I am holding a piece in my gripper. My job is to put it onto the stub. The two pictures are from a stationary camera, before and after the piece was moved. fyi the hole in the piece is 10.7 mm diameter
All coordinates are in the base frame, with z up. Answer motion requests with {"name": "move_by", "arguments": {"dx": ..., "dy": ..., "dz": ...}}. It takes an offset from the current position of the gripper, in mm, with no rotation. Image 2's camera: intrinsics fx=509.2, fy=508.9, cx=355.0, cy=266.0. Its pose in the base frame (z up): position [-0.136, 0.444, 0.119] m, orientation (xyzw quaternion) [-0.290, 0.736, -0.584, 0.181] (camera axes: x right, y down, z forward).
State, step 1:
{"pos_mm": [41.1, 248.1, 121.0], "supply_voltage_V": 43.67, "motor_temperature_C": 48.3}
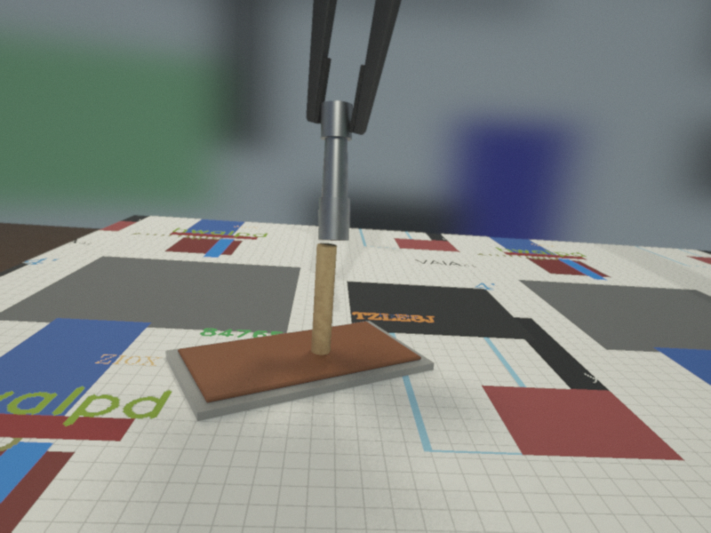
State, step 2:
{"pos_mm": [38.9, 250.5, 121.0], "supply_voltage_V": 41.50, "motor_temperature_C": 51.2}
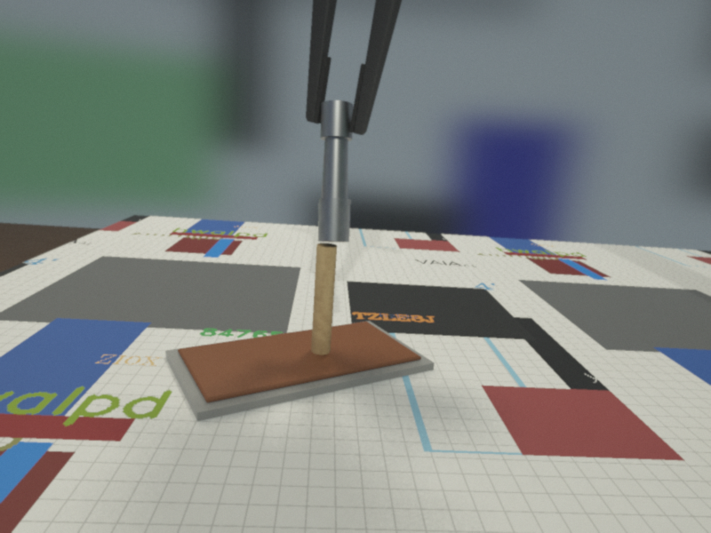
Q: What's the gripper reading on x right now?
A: 38.9

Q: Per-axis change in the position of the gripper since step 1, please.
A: [-2.2, 2.4, 0.0]

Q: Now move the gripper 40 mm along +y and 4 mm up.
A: {"name": "move_by", "arguments": {"dx": 0.0, "dy": 40.0, "dz": 4.0}}
